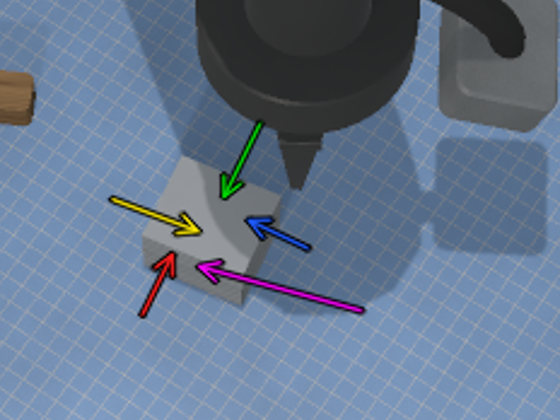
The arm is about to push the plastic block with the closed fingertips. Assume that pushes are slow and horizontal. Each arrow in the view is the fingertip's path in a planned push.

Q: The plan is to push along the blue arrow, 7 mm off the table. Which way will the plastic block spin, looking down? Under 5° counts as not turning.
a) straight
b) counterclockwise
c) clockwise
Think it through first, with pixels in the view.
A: The push goes from [308, 248] to [249, 220].
In the view, it goes mostly left.
The center of mass is at [211, 230]. Projected to the push's height, it's at [212, 239].
The push's line passes above the center of mass.
Pushing left, above the center of mass, turns it counterclockwise.
Answer: b
